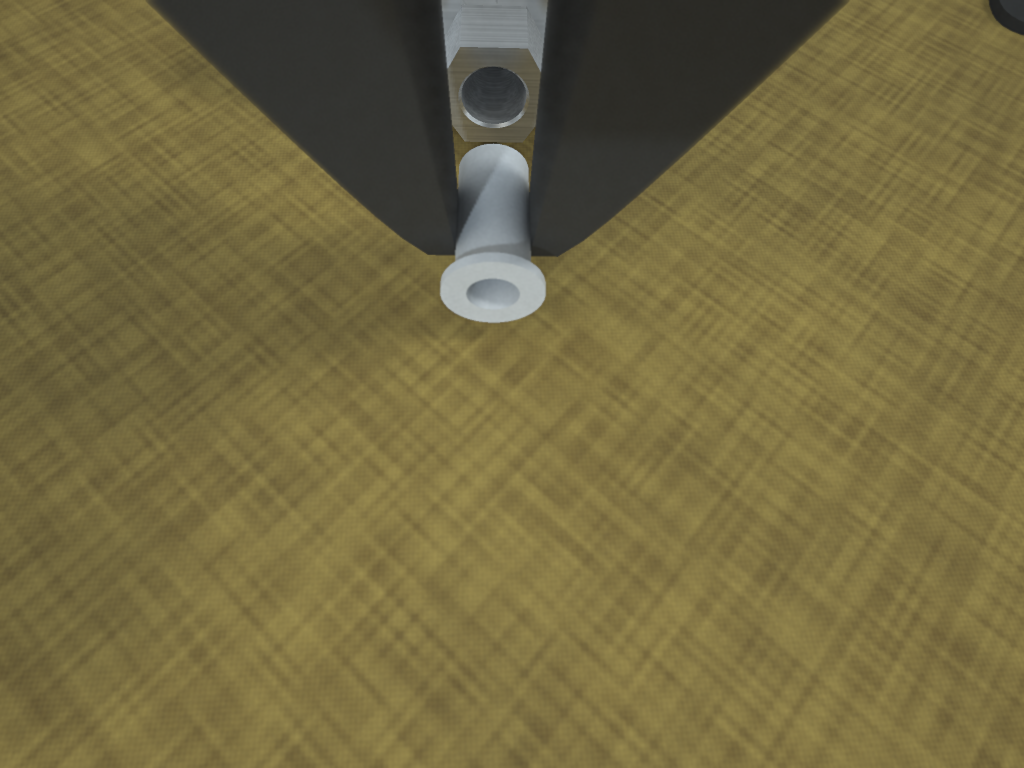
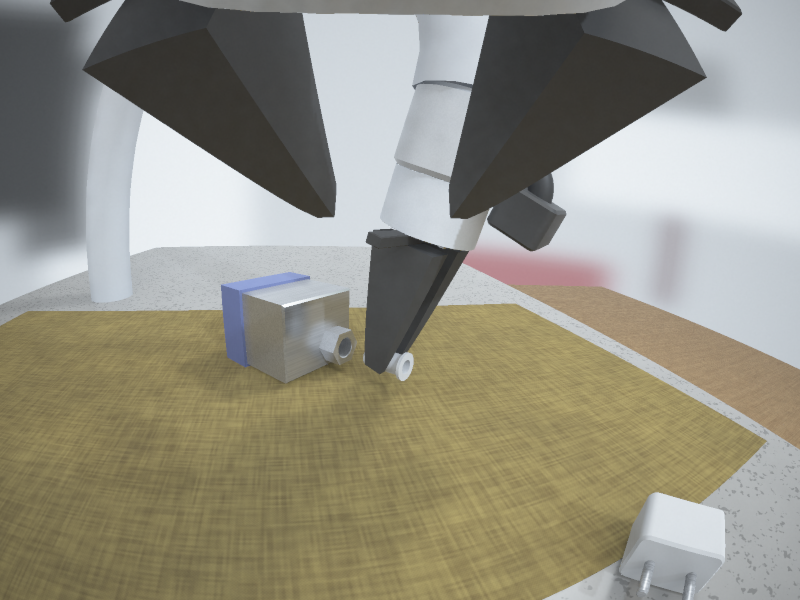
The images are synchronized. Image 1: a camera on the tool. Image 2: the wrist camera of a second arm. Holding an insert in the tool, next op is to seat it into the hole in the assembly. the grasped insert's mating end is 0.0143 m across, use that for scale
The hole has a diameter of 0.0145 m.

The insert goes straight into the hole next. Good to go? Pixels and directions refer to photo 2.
Yes. It's lined up and straight, so push it straight in.

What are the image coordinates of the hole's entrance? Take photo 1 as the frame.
(493, 98)

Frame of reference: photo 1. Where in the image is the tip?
(493, 171)

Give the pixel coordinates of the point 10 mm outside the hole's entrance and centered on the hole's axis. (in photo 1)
(493, 130)

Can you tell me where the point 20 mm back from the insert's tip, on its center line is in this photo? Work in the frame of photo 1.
(493, 249)

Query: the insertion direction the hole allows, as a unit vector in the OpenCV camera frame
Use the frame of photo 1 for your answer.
[-0.01, -0.90, 0.44]

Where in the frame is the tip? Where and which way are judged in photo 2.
(369, 355)

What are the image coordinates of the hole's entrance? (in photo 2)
(345, 347)

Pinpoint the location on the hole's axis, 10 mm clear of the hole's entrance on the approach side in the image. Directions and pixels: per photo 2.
(356, 351)

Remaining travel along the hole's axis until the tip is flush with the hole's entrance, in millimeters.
22 mm

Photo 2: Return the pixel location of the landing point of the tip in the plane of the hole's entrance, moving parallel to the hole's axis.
(345, 347)

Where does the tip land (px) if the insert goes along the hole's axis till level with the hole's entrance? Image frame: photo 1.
(494, 98)
